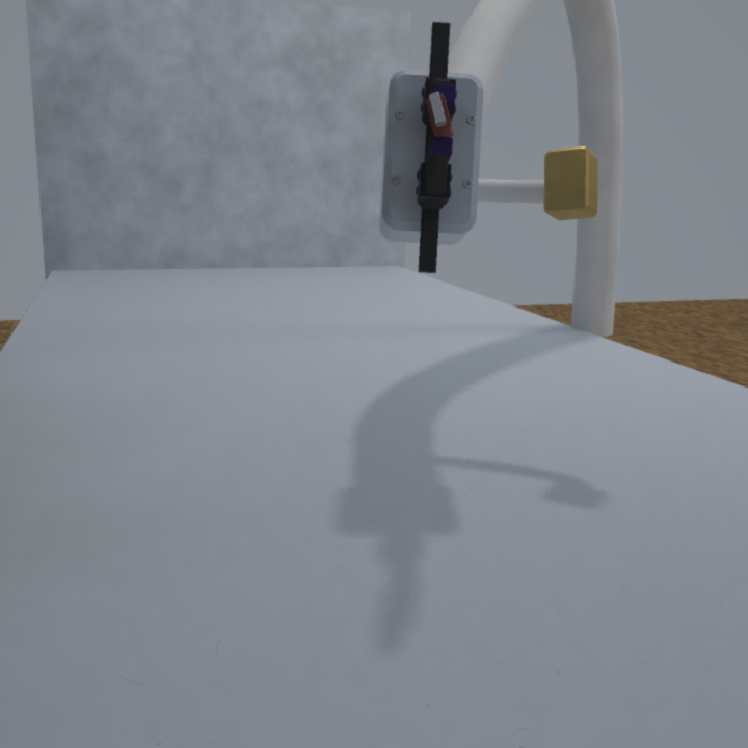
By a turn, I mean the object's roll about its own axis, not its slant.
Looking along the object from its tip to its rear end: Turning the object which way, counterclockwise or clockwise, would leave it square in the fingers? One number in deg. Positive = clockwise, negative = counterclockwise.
17
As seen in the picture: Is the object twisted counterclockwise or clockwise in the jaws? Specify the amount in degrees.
counterclockwise, 17°
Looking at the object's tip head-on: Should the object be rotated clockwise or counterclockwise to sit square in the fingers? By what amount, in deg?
clockwise, 17°
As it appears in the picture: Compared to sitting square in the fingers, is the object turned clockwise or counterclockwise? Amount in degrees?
counterclockwise, 17°
